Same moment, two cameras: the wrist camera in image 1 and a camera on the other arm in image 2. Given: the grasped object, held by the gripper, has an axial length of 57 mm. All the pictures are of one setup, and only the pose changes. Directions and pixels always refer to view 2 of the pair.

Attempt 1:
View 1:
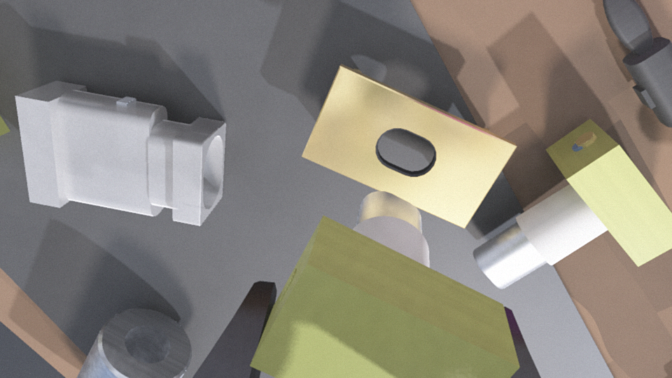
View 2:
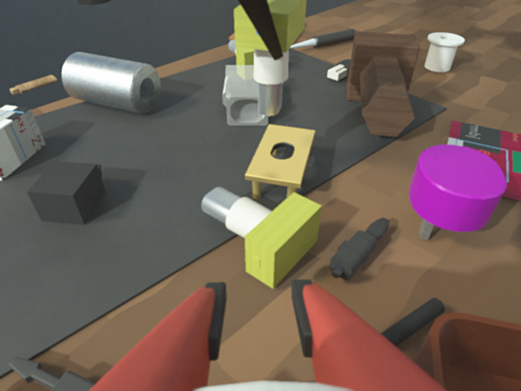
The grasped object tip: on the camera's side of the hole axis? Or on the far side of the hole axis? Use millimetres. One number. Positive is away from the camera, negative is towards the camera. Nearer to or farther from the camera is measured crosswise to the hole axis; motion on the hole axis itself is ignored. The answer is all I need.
2.1

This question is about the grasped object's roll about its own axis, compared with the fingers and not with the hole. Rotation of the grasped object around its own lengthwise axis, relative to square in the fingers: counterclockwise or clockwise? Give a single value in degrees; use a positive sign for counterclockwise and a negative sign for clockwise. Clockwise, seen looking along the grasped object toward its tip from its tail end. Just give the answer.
-24.0

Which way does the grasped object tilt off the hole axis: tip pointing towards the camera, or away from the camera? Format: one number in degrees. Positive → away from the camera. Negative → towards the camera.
-0.3

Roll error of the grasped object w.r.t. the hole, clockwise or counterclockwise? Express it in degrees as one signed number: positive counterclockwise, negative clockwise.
-3.0

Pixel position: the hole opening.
(282, 150)

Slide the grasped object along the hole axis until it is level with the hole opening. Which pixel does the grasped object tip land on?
(269, 148)

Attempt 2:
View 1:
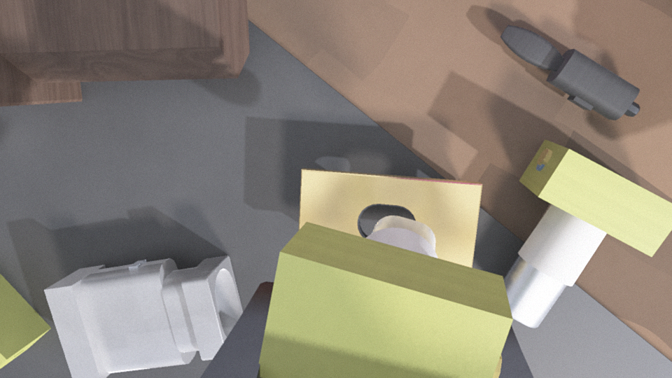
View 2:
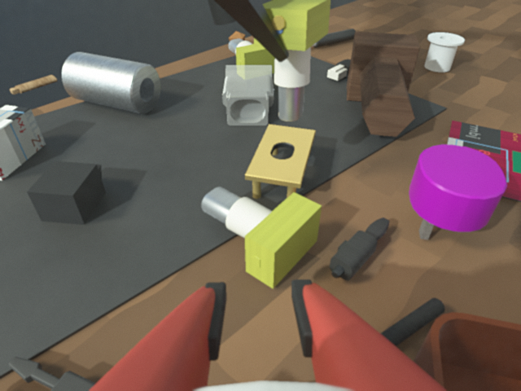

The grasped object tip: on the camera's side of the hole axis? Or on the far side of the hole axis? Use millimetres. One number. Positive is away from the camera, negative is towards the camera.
-5.7

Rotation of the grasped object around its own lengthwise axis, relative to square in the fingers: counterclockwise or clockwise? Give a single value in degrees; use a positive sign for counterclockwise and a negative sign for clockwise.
-8.8

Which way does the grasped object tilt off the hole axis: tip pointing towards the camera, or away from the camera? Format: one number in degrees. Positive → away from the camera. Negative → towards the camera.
-5.8

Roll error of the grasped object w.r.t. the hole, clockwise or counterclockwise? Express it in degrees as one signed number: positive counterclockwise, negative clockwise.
-8.9

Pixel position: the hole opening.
(282, 150)

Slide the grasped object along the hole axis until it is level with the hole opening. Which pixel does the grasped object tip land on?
(288, 156)

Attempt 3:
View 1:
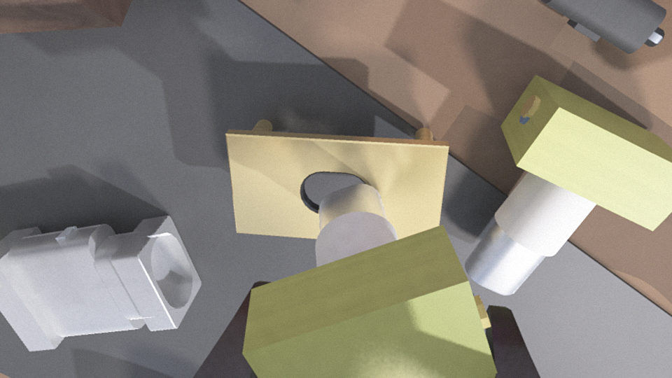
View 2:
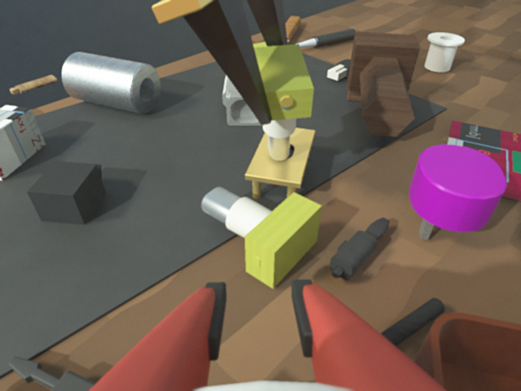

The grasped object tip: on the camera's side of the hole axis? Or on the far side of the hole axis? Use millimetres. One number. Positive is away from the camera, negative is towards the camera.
-4.2

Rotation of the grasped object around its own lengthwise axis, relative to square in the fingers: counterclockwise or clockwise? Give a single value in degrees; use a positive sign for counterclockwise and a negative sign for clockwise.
21.9

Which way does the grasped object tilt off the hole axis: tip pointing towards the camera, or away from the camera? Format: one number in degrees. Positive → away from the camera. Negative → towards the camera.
10.8

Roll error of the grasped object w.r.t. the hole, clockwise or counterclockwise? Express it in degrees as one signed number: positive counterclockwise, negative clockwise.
20.7

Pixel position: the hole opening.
(282, 150)

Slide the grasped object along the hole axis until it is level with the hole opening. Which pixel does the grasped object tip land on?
(278, 154)

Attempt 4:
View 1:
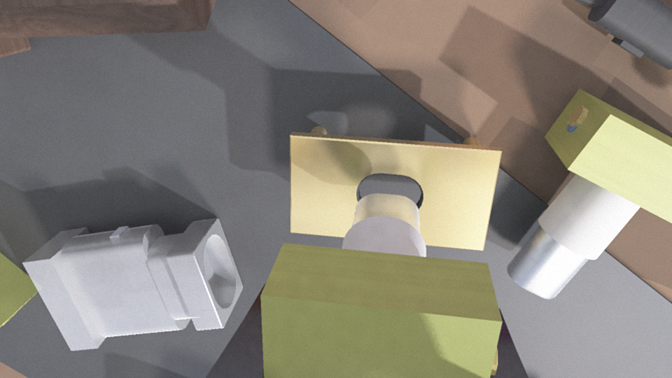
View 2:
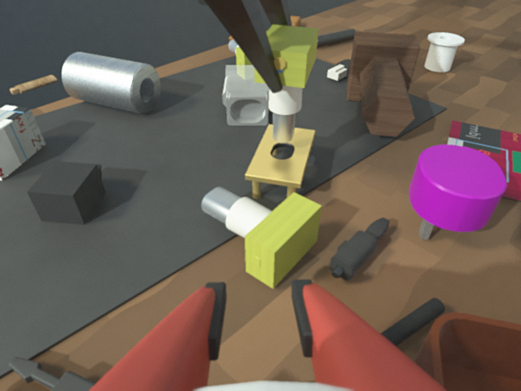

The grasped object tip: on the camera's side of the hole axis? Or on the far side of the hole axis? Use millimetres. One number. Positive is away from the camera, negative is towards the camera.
0.3

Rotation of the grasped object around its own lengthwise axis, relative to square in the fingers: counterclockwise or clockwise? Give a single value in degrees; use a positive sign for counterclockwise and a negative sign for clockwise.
0.0

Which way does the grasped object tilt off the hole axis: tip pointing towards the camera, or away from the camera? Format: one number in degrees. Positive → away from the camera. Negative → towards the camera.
-0.1

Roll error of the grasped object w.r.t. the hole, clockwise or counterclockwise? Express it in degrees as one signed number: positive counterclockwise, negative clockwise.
0.0

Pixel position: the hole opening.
(282, 150)

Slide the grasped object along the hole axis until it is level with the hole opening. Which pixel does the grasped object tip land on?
(282, 150)
